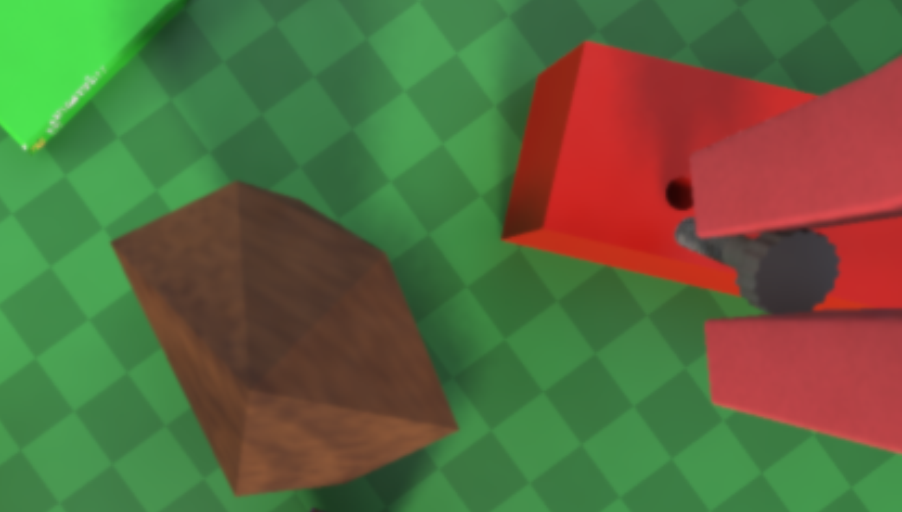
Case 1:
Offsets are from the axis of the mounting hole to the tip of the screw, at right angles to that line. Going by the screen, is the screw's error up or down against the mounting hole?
The error is down on the screen.

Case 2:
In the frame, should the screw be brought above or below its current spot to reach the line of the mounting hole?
Above

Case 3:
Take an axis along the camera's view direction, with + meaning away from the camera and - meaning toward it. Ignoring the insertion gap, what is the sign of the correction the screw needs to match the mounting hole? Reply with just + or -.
+

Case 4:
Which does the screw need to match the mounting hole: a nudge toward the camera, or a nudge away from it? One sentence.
It needs a nudge away from the camera.

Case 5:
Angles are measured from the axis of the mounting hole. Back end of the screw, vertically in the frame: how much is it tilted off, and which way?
19°, down

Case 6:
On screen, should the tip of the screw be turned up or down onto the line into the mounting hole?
down

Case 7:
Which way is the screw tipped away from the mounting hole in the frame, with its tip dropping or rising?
rising
